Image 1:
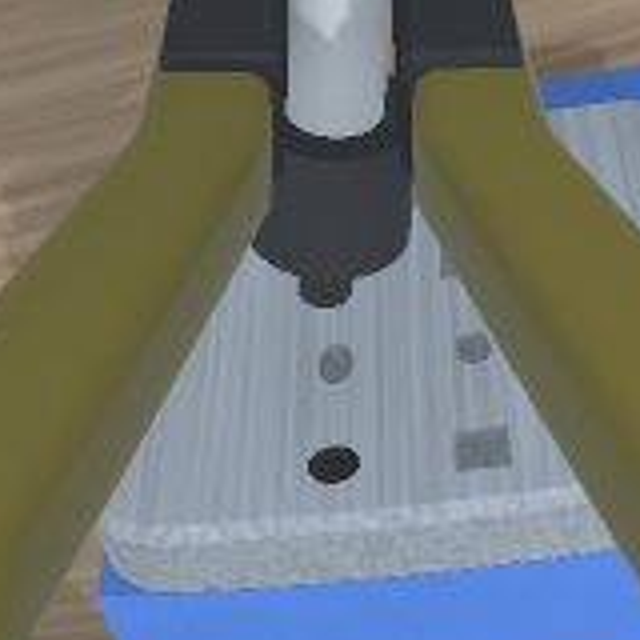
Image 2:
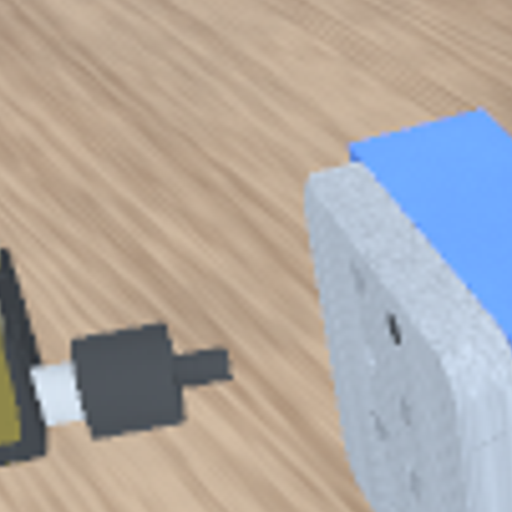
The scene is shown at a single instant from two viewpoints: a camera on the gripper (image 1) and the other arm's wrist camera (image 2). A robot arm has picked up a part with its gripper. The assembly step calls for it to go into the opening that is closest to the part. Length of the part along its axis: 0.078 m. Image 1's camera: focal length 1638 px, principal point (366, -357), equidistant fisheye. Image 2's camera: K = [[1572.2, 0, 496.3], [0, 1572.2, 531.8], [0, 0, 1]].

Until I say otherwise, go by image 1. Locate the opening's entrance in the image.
(333, 464)
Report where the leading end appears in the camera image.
(324, 291)
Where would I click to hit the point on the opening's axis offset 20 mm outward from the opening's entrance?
(300, 337)
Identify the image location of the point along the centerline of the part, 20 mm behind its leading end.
(333, 130)
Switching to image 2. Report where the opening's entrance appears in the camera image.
(393, 328)
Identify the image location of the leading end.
(229, 362)
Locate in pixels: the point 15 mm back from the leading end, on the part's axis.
(133, 380)
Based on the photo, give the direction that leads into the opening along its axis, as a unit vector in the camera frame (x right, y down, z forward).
[0.91, -0.31, 0.26]
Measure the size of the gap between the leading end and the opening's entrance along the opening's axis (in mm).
26.2
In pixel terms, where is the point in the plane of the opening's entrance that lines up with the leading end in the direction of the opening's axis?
(385, 316)
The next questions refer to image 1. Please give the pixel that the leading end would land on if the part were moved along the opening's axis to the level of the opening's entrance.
(366, 462)
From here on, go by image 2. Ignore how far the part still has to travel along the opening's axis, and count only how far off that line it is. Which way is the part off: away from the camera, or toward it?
away
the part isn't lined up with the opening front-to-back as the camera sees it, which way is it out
back, away from the camera
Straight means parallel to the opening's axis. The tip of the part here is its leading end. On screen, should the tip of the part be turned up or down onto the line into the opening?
up
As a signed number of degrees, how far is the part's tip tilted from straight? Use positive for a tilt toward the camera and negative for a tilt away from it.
+10.3°
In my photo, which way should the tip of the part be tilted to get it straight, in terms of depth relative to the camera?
Away from the camera
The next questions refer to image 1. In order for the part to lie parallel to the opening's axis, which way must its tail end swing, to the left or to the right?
left
